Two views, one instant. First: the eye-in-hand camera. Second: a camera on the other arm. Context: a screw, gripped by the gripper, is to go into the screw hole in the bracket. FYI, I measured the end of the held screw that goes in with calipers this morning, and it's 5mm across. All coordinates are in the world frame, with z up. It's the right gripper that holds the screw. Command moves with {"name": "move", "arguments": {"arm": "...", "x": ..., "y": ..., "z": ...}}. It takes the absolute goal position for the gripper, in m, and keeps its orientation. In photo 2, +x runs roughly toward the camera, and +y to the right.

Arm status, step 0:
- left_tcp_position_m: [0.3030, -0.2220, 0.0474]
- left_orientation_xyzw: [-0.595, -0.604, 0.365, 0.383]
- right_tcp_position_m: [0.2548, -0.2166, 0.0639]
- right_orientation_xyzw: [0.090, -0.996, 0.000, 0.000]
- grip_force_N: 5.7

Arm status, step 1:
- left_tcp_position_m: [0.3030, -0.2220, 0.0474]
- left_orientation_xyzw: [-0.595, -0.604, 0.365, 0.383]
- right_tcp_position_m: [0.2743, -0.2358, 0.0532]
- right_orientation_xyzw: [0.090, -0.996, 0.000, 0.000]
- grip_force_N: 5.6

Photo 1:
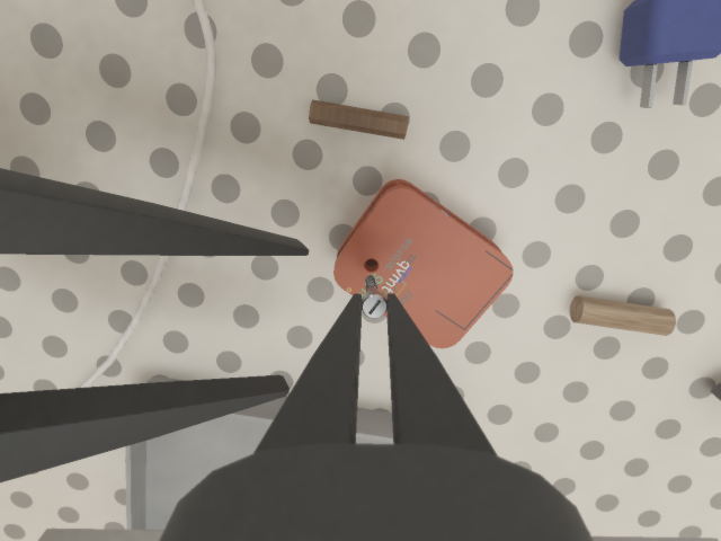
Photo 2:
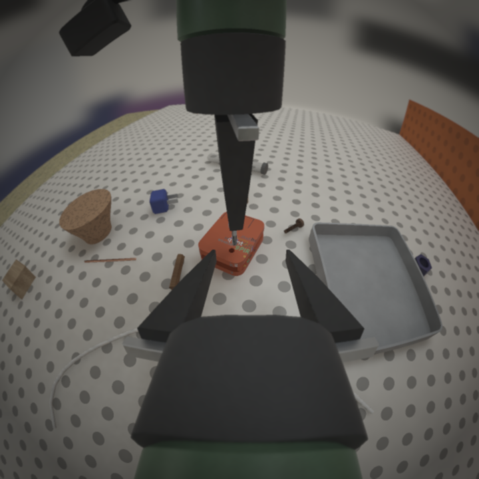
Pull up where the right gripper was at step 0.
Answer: [0.2548, -0.2166, 0.0639]

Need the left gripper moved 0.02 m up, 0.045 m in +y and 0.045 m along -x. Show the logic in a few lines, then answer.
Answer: Now at [0.3030, -0.2220, 0.0474]
Move by [-0.0450, 0.0450, 0.0200]
x: 0.3030 - 0.0450 = 0.2580
y: -0.2220 + 0.0450 = -0.1770
z: 0.0474 + 0.0200 = 0.0674
Answer: {"name": "move", "arguments": {"arm": "left", "x": 0.2580, "y": -0.1770, "z": 0.0674}}
